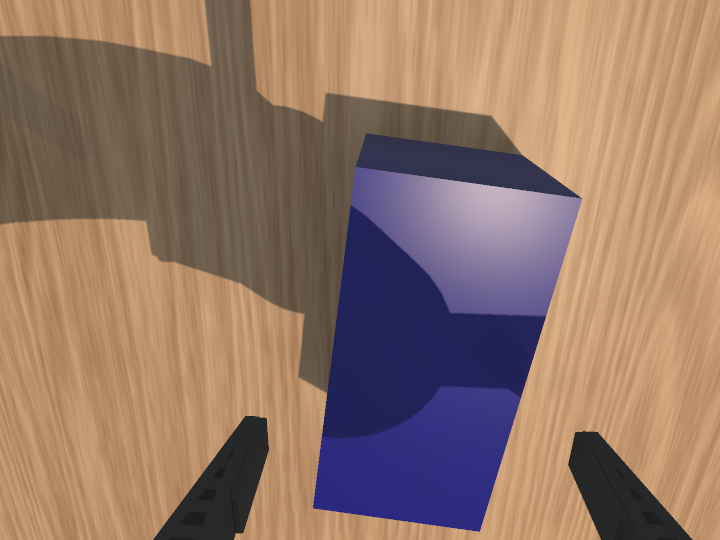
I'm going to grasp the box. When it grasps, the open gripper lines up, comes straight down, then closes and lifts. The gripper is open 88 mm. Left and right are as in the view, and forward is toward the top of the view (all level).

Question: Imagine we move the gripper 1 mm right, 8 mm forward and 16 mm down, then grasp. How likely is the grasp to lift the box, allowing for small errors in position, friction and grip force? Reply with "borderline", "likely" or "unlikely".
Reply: borderline

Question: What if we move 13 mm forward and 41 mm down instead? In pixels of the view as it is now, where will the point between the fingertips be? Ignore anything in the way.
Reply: [413, 331]

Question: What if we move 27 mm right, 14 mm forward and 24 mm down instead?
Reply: [500, 356]

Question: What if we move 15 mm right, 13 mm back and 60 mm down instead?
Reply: [446, 365]

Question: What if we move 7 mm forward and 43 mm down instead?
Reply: [412, 342]

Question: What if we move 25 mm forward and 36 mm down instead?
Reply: [415, 309]

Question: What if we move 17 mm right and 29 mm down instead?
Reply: [462, 384]

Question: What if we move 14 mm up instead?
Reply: [420, 478]
